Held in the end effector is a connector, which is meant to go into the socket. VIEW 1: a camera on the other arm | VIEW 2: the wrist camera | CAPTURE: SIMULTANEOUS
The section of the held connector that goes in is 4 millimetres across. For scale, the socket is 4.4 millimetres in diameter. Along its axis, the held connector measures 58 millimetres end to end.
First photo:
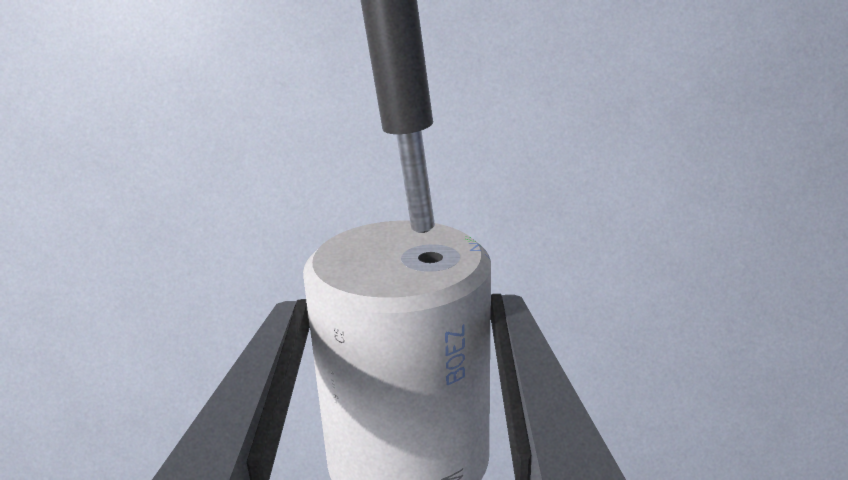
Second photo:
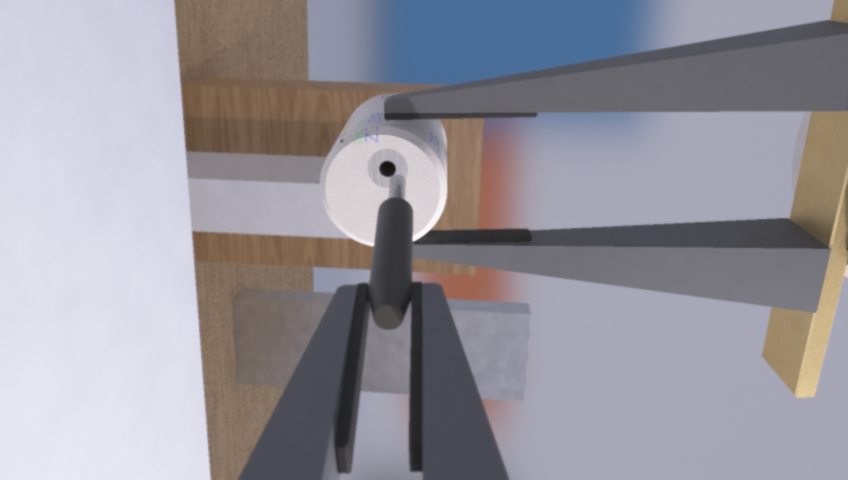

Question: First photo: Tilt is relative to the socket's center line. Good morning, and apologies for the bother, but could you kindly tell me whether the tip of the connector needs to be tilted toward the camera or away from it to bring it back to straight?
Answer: Toward

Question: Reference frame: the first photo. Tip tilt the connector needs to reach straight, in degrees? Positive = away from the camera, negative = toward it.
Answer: -2°

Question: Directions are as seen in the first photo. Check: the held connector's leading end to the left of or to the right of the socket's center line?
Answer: left

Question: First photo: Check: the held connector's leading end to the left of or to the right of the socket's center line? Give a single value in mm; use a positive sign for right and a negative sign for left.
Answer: -1.0

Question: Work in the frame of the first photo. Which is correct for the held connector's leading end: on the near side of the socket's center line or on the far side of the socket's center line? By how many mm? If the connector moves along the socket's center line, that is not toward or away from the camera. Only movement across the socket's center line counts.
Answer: 3.0 mm to the near side

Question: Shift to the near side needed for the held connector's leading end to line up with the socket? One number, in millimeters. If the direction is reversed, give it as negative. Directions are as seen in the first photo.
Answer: -3.0

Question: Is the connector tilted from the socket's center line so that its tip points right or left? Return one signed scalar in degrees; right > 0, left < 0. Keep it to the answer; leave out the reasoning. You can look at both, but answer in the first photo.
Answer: 6

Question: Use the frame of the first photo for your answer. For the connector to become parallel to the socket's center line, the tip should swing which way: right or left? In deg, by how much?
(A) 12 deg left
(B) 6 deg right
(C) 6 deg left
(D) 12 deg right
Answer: C
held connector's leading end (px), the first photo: [423, 229]
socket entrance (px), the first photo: [430, 257]
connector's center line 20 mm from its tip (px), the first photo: [405, 112]
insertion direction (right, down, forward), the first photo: [0.03, 0.90, 0.43]
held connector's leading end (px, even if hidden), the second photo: [398, 180]
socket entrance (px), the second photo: [387, 168]
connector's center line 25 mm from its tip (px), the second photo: [394, 228]
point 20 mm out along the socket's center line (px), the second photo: [380, 194]
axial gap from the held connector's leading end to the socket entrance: 6.9 mm
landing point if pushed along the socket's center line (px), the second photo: [399, 172]
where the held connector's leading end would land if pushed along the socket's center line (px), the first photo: [424, 266]
